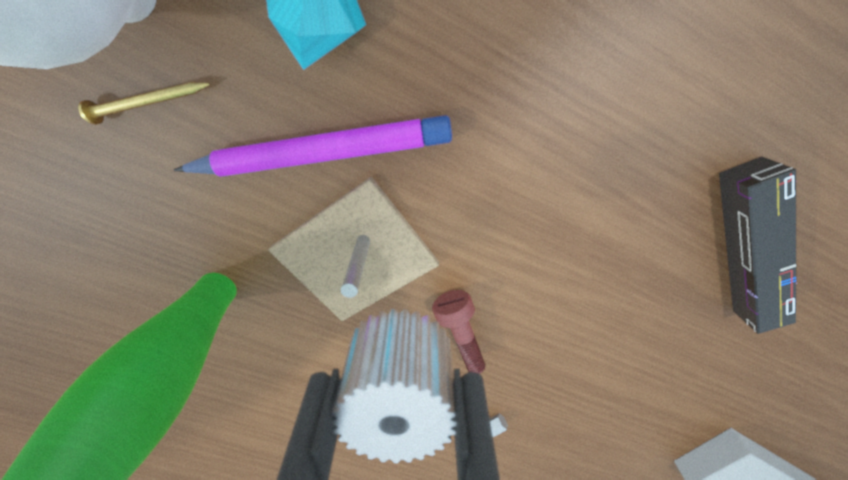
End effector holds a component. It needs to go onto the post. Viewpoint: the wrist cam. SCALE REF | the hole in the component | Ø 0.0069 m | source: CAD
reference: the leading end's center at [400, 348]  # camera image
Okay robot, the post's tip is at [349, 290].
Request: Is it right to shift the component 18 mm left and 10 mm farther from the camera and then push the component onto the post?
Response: Yes. It's already straight, so go ahead.

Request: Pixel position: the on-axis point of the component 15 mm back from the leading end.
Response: [396, 395]

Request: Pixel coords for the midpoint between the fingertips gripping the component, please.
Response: [397, 386]

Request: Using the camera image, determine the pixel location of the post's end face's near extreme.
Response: [350, 284]

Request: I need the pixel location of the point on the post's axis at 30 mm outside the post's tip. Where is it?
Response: [330, 355]

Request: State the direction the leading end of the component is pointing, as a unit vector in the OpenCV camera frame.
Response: [0.01, -0.48, 0.88]

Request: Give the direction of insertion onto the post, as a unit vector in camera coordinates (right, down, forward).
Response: [0.00, -0.49, 0.87]

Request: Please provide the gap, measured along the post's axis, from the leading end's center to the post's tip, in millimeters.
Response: 33

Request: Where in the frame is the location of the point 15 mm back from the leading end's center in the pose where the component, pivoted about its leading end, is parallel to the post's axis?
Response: [397, 395]

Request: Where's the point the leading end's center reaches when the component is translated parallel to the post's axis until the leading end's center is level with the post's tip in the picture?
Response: [405, 277]

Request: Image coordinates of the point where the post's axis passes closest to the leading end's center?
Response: [328, 363]
